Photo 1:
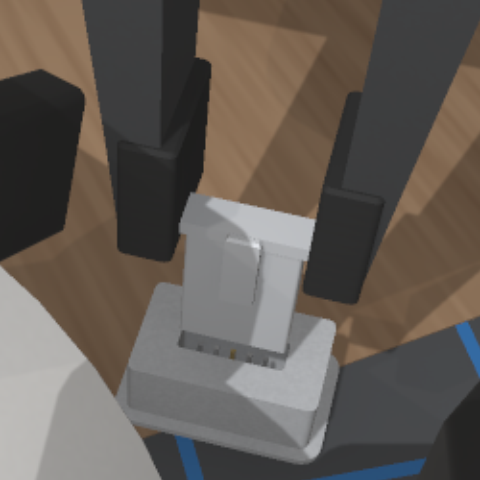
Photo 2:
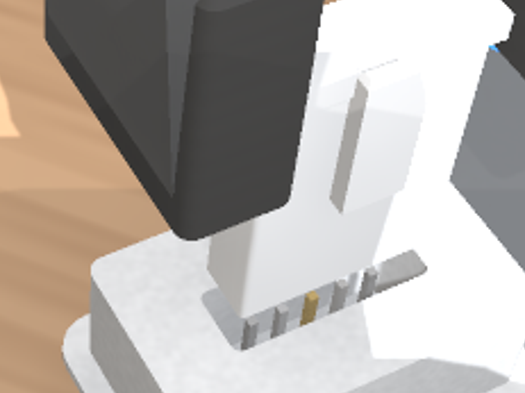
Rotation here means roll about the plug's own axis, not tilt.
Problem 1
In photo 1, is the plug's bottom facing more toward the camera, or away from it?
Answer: Away
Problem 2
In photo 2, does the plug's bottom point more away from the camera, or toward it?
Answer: Away
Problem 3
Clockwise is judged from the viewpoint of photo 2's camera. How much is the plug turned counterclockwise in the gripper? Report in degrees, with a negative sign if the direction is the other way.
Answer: 0
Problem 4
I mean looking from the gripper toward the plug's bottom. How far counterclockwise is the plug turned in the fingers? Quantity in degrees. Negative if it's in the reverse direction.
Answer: 0
